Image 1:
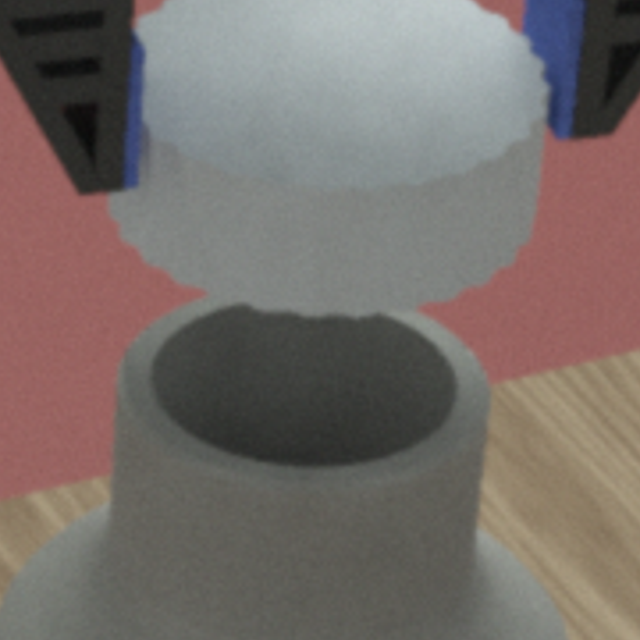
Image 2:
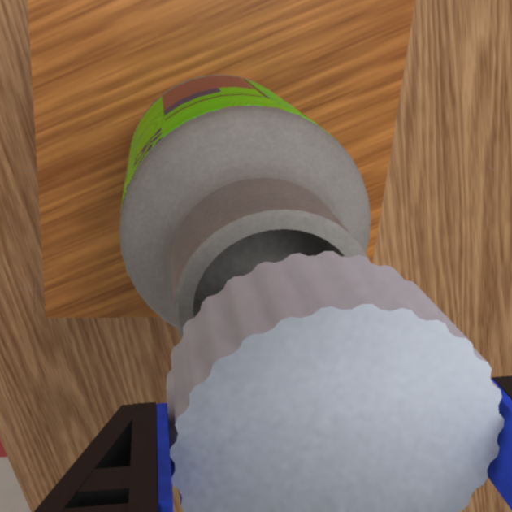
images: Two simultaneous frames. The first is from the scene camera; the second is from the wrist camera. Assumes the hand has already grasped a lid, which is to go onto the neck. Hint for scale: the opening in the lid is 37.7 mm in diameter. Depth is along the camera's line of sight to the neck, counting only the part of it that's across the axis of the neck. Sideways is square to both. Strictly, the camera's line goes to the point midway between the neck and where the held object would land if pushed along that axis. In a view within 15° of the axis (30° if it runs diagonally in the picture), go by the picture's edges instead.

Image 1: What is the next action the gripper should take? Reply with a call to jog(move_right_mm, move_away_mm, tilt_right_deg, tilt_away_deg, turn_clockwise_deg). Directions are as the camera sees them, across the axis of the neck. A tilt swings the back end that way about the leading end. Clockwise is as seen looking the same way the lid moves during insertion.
jog(-0.2, 0.0, 0, 0, 0)

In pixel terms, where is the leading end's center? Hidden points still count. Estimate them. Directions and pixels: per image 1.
(320, 201)

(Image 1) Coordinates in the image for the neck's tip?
(303, 381)

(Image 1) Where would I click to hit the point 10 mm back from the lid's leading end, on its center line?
(327, 110)

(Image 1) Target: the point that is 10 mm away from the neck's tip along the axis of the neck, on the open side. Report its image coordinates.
(310, 294)

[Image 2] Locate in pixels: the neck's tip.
(276, 306)

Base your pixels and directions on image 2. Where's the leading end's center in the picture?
(308, 380)

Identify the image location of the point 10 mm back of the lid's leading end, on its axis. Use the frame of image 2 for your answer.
(329, 429)

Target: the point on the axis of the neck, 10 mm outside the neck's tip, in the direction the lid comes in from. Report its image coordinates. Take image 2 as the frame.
(289, 338)

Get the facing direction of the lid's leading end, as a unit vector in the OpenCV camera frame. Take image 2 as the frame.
[-0.07, -0.33, 0.94]

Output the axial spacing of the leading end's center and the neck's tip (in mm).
21 mm

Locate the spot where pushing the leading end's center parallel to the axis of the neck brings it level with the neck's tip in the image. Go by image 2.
(277, 307)

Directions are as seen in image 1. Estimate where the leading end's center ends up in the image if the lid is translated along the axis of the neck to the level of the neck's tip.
(305, 381)

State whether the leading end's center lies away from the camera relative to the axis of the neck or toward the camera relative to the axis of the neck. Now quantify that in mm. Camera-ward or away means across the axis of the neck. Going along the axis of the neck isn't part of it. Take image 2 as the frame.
0 mm
